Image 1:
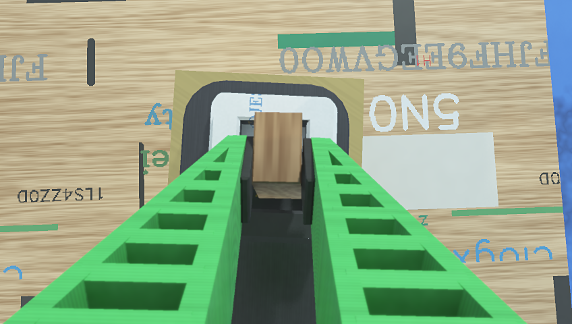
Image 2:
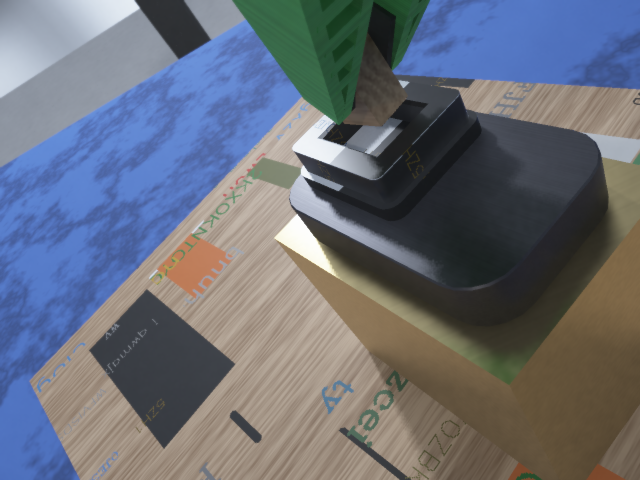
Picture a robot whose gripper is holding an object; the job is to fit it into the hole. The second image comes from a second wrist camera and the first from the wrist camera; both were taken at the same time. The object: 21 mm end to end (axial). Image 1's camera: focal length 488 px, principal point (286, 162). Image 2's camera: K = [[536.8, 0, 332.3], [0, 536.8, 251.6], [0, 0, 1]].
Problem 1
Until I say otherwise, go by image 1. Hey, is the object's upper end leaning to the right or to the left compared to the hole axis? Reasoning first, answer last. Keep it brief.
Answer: Lower end at (280, 167)
20 mm back along its center line: (277, 147)
If it were straight, that would be at (281, 159)
The difference has a component of 4.3 px to the left
At about 4.32 px/mm, that's 4.3 / 4.32 = 1.0 mm
Its upper end leans asin(1.0 / 20) = 3° that way, so its lower end points to the right
Answer: left
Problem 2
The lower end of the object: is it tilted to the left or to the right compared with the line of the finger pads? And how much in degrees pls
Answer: right, 3°
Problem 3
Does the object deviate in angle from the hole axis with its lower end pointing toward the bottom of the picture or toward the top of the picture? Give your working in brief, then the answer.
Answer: Lower end at (280, 167)
20 mm back along its center line: (277, 147)
If it were straight, that would be at (281, 159)
The difference has a component of 12.3 px toward the top of the picture
At about 4.3 px/mm, that's 12.3 / 4.3 = 2.9 mm
Its upper end leans asin(2.9 / 20) = 8° that way, so its lower end points toward the bottom of the picture
Answer: down
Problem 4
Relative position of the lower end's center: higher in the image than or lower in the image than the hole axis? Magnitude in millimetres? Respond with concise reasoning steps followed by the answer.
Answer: Lower end at (280, 167), hole at (271, 164)
Gap along the axis ≈ 1.6 mm
Pushed straight in, it lands at (280, 168)
Its miss has a component of 3.2 px toward the bottom of the picture
Scale that way ≈ 3.63 px/mm
Offset = 3.2 / 3.63 = 0.9 mm
Answer: lower, 0.9 mm
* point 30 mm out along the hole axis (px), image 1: (270, 151)
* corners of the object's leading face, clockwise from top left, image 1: (261, 137), (302, 137), (301, 199), (258, 198)
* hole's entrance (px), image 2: (369, 121)
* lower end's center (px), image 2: (375, 111)
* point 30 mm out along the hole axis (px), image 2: (317, 23)
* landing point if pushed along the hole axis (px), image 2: (378, 115)
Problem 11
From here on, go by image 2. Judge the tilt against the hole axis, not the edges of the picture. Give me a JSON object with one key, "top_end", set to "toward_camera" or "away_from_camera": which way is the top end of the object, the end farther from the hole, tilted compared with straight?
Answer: {"top_end": "away_from_camera"}
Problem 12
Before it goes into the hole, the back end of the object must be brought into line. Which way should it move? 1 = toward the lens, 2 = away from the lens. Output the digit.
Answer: 1
